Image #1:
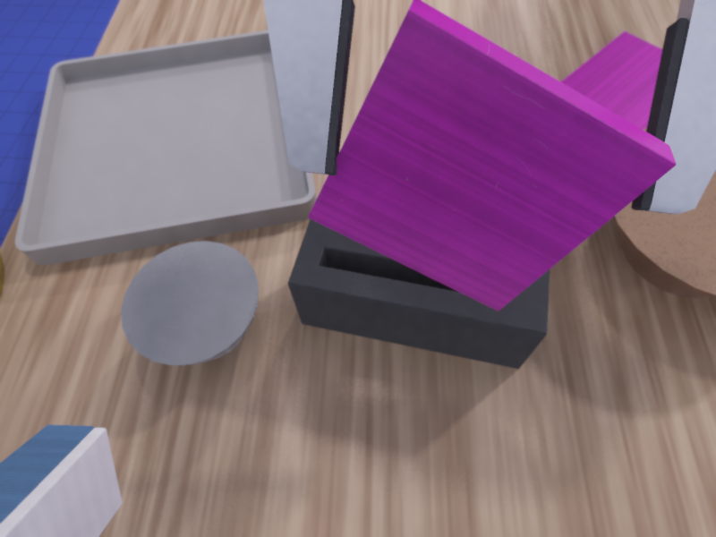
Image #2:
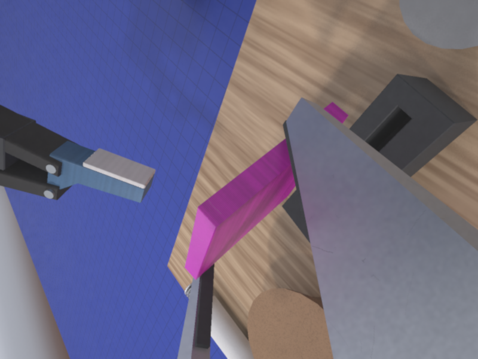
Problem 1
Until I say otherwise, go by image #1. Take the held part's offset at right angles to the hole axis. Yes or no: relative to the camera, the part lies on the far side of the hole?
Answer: No

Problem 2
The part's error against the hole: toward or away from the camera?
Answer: Toward

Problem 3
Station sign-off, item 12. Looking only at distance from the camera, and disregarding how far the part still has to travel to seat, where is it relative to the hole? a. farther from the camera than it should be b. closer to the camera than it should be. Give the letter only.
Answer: b

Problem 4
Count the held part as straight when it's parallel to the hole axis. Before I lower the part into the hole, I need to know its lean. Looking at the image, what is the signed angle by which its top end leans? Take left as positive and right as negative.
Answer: -24°

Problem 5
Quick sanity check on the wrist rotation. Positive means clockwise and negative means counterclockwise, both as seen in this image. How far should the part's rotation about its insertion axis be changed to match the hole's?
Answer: -3°

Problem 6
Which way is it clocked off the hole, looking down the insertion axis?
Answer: Clockwise

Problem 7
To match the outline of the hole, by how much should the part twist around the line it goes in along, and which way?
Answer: Anticlockwise, 3°.

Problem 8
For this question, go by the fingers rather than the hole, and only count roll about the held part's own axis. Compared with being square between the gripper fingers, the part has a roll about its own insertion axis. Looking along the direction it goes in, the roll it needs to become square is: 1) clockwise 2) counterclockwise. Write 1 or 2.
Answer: 2

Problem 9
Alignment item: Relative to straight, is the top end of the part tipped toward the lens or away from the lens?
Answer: The top end is tipped 11° away from the lens.

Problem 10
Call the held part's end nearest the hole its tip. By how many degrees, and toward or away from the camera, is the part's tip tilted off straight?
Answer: 11 degrees, toward the camera.

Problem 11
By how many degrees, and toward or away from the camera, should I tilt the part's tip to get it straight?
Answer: 11 degrees, away from the camera.
